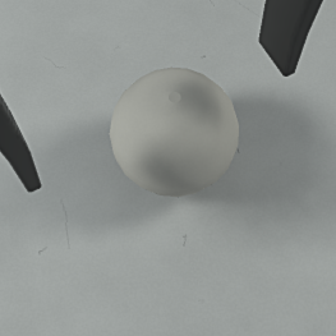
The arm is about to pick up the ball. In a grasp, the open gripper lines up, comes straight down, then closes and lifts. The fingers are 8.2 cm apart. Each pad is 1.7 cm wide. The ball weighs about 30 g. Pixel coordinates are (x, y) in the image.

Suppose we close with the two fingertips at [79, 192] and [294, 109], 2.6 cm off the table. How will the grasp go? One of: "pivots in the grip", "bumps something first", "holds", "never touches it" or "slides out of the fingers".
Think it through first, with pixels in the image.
Way in: clear.
The fingers overlap it by 1.9 cm from their tips.
Width at the pads: 4.3 cm
Once gripped, the pads press on it about 15° from head-on.
Weight: about 30 g
Center of mass: [174, 132], 1.1 cm horizontally from the middle of where it's gripped
The pads can hold that.
Answer: holds
